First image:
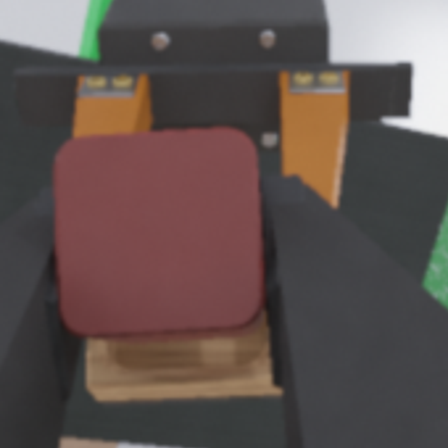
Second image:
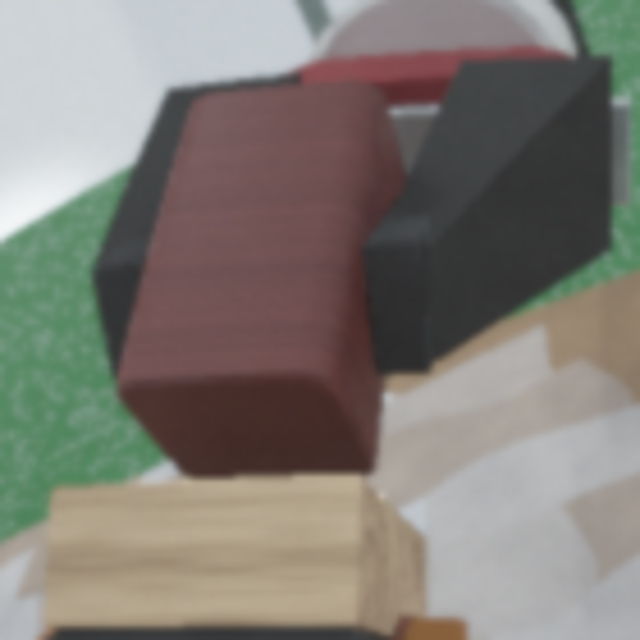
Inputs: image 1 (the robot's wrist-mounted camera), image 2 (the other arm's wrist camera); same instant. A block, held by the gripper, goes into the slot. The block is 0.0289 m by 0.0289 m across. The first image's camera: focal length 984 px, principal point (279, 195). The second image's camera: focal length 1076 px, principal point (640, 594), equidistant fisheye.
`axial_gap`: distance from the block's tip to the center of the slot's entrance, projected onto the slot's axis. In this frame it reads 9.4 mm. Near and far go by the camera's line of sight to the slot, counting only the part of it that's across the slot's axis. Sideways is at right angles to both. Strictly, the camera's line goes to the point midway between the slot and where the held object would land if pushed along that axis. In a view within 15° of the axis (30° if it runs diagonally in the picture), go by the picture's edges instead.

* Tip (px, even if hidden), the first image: (184, 263)
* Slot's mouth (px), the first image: (185, 287)
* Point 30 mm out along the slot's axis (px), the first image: (172, 239)
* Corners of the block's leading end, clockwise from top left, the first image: (108, 194), (254, 186), (262, 333), (112, 342)
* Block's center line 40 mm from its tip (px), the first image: (163, 237)
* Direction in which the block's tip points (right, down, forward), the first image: [-0.02, 0.16, 0.99]
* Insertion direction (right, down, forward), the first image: [-0.02, 0.36, 0.93]
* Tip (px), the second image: (250, 436)
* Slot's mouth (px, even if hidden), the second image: (254, 513)
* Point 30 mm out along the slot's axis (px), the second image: (271, 290)
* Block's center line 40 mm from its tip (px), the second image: (296, 188)
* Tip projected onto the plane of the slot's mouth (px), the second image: (245, 509)
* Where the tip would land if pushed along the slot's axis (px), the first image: (187, 277)
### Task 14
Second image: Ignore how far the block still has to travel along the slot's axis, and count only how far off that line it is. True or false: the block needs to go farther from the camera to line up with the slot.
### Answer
True
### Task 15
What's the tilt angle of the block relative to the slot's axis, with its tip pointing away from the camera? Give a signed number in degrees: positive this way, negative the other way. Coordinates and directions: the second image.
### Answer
-10
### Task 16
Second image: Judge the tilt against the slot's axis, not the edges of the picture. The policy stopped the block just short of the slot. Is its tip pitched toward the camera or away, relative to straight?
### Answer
Its tip is pitched toward the camera.
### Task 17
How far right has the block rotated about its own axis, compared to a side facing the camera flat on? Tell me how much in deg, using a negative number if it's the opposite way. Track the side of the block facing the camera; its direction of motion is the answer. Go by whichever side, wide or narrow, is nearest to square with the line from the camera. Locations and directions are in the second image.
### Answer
-22
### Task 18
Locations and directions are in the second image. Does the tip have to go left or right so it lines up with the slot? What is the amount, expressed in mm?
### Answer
Right, 1.2 mm
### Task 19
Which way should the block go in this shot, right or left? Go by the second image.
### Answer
It should go right.
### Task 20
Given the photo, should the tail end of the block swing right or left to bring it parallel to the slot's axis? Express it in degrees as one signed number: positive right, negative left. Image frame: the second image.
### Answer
-5
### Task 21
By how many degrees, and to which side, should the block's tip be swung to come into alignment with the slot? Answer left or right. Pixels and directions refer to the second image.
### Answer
5 degrees, right
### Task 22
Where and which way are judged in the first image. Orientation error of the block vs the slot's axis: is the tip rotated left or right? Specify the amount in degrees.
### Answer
Right, 3°
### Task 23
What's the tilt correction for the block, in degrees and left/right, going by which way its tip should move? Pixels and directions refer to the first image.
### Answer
3° left
